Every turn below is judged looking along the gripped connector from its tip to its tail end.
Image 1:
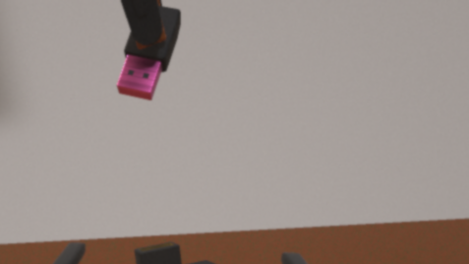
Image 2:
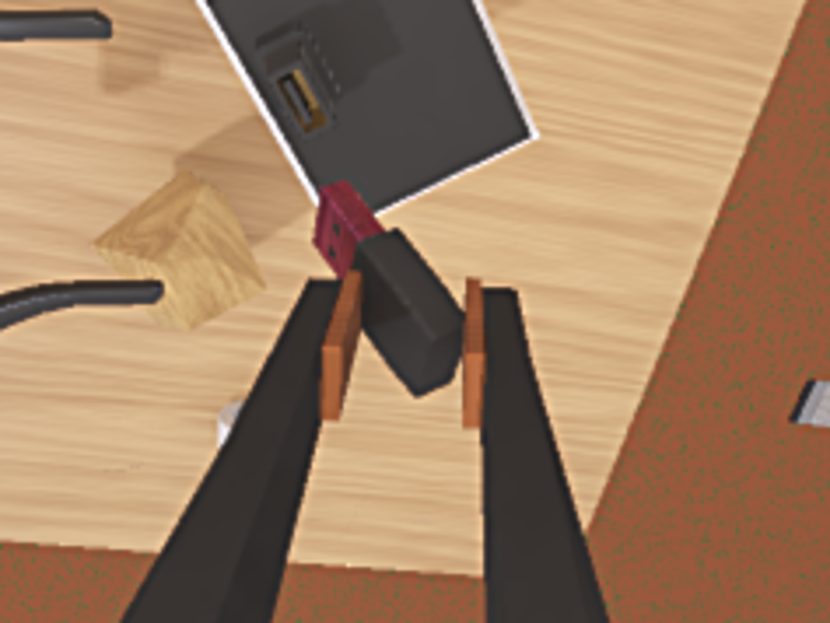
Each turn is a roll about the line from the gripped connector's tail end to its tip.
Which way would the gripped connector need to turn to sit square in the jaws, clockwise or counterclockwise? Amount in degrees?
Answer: 12° clockwise
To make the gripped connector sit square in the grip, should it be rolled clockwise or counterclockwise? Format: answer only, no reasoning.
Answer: clockwise
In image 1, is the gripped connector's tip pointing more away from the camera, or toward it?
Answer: toward
